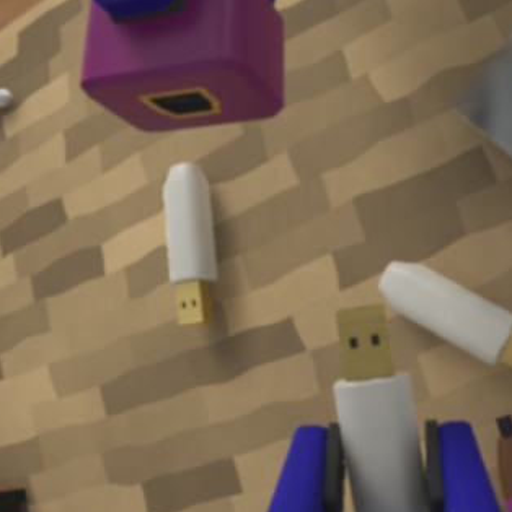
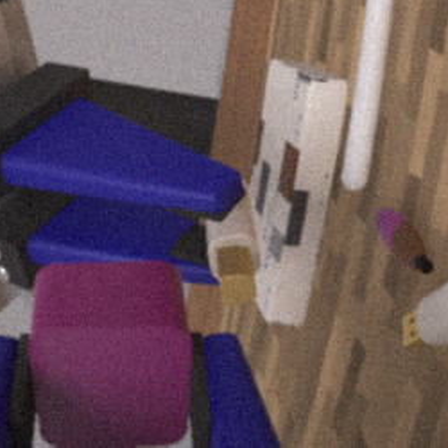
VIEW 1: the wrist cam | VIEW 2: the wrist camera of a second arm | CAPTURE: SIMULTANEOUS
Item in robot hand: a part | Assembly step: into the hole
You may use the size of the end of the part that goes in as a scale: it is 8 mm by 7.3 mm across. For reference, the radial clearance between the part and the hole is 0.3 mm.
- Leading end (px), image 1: (360, 307)
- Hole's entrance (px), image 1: (184, 104)
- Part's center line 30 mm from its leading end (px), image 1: (387, 480)
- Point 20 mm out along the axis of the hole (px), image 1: (180, 234)
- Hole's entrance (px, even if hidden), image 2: (109, 322)
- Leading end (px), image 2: (238, 291)
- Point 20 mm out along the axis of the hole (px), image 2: (107, 249)
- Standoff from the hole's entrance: 29.2 mm
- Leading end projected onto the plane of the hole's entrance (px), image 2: (262, 392)
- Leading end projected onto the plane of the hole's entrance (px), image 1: (351, 141)
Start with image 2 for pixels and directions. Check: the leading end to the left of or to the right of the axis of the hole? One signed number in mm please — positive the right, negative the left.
24.1
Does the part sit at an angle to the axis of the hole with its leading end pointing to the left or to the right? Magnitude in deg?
Left, 4.4°
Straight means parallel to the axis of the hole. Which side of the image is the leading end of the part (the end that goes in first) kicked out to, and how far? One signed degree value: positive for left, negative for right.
4.4°
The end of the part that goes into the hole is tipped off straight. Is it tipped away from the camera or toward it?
toward
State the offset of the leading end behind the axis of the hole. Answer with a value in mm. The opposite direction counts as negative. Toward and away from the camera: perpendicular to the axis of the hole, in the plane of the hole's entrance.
22.7
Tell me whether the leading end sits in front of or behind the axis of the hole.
Behind
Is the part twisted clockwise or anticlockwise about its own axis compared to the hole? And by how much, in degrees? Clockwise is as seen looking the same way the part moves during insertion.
Clockwise, 9.9°
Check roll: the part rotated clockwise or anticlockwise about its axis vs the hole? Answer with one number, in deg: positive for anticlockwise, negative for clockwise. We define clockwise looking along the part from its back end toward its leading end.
-9.9
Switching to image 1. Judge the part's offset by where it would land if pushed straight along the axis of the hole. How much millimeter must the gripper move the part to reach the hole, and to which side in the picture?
27.4 mm to the left
